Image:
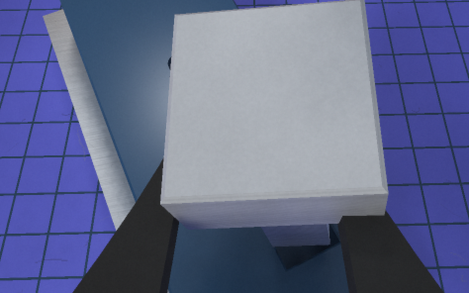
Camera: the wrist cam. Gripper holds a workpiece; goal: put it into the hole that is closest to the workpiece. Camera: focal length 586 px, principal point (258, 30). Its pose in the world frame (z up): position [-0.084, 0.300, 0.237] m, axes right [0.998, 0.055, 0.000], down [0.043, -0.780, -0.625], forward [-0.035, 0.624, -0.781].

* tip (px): (299, 195)
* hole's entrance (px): (289, 209)
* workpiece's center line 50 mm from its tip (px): (282, 137)
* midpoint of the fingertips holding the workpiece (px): (258, 138)
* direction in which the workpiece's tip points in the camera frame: [0.14, 0.51, 0.85]
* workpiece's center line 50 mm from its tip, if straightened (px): (310, 110)
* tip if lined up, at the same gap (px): (290, 199)
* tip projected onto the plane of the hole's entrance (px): (297, 205)
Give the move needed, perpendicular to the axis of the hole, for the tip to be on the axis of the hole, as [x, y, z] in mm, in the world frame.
[-2.5, -1.5, 0.0]
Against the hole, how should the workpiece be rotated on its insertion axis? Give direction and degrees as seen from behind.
Anticlockwise 26.2°
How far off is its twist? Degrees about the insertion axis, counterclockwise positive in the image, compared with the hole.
-26.2
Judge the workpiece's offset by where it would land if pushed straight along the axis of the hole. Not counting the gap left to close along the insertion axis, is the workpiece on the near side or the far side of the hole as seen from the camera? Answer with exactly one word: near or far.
far
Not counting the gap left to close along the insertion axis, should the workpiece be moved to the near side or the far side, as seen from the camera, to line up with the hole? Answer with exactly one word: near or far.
near
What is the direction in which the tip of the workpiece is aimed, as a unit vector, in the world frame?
[0.13, 0.14, -0.98]
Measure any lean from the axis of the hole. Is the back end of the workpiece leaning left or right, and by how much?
Left, 6.6°
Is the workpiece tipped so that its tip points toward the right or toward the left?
Its tip points toward the right.
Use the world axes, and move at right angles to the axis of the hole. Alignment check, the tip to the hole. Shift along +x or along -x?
-x
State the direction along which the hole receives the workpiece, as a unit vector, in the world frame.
[0.00, 0.00, -1.00]
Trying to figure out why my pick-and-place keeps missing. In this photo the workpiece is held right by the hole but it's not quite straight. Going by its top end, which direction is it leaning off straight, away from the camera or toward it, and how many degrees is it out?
Toward the camera, 8.9°
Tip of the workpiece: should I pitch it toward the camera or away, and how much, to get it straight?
Toward, 8.9°
